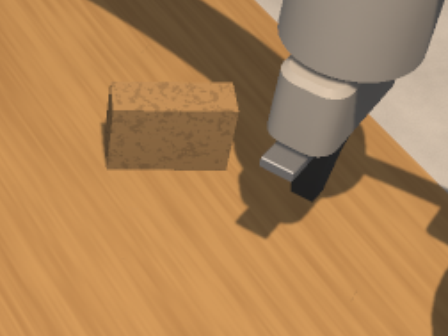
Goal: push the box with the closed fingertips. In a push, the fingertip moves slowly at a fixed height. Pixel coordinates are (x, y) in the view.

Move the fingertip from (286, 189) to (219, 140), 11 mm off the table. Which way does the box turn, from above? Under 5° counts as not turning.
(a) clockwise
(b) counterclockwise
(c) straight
b
